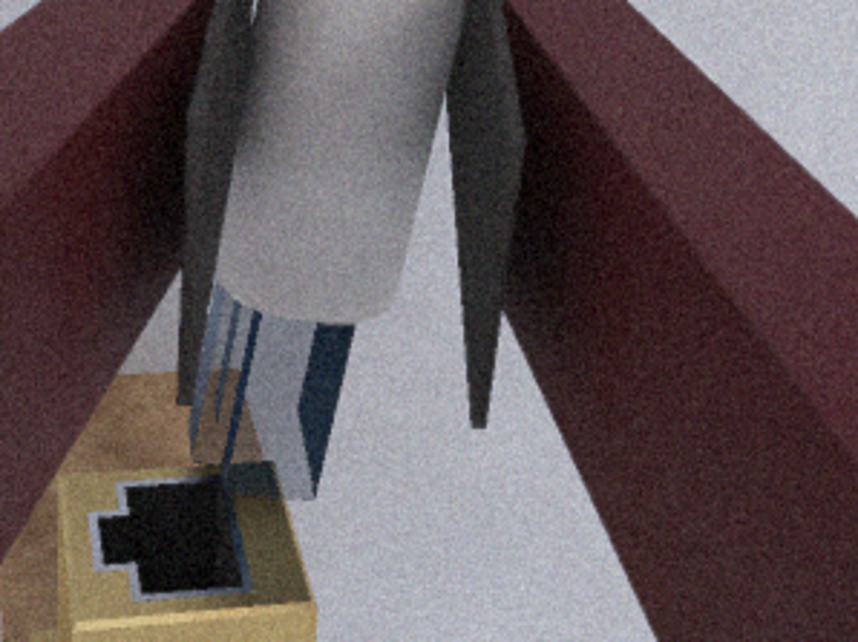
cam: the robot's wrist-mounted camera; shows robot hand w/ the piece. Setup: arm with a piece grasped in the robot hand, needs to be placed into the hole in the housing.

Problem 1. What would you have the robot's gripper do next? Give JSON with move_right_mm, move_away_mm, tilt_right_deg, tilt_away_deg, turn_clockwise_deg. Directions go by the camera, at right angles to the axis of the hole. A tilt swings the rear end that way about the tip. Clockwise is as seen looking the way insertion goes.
{"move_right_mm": -5.5, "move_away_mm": -9.4, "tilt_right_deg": -8, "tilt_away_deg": -1, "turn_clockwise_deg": -4}
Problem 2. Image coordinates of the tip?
(262, 451)
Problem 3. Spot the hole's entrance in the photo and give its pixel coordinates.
(181, 535)
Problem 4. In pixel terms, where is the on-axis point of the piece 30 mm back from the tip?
(342, 84)
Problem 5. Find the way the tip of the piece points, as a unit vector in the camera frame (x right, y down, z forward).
[-0.19, 0.91, 0.35]
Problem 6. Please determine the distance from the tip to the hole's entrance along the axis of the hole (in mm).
0.6 mm
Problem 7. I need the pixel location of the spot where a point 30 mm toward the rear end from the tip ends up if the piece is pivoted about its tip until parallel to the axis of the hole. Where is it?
(282, 79)
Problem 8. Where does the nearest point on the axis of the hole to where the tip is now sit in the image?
(182, 528)
